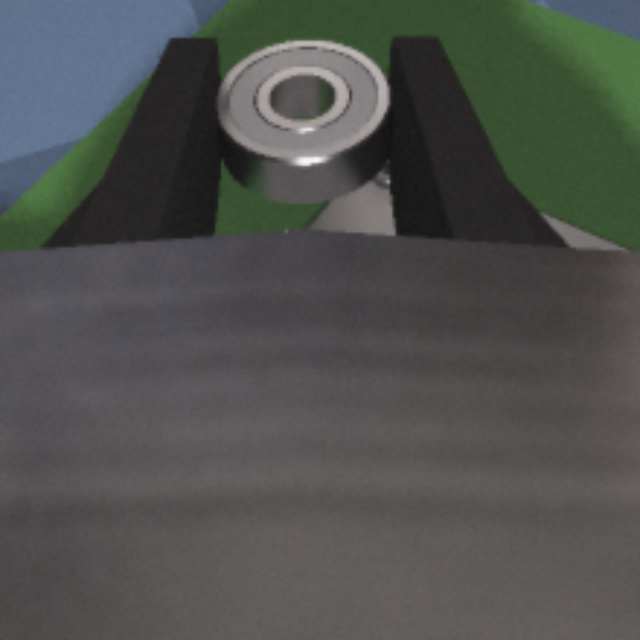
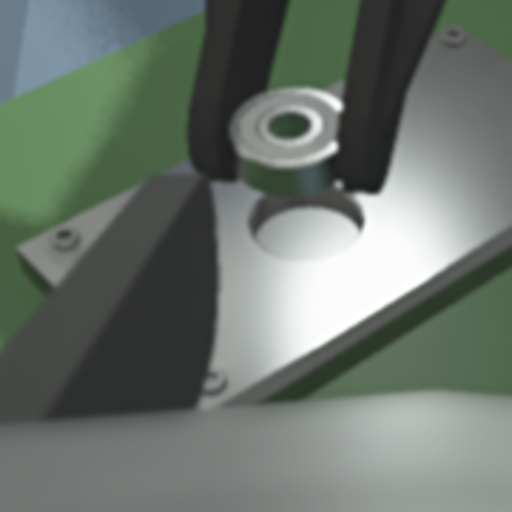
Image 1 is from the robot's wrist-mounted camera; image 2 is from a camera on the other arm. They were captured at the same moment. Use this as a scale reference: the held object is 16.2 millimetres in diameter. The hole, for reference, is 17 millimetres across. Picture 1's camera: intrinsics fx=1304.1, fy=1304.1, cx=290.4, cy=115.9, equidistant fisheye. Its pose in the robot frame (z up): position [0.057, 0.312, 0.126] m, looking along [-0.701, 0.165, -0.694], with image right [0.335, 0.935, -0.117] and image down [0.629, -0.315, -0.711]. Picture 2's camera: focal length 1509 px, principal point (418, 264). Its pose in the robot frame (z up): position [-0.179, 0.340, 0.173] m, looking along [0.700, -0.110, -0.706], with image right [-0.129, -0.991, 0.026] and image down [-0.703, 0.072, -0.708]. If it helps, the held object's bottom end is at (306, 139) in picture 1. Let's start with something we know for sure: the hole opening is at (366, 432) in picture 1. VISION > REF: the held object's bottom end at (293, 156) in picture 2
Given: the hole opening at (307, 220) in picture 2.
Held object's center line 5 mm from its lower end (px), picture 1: (302, 100)
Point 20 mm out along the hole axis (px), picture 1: (350, 314)
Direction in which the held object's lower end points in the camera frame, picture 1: [0.07, 0.72, 0.69]
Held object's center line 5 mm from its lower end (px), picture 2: (290, 127)
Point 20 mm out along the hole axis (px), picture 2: (303, 119)
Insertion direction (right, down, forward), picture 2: [-0.03, 0.71, 0.71]
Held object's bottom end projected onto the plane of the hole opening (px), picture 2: (299, 295)
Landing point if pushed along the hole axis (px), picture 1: (333, 311)
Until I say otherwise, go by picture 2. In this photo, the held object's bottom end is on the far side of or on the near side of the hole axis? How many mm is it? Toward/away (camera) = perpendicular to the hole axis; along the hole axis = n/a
Near side, 15.9 mm
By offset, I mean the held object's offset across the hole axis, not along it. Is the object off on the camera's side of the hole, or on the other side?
the camera's side
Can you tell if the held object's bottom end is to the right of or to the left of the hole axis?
Left
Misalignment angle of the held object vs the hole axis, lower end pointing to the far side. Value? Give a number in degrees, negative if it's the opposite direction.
0
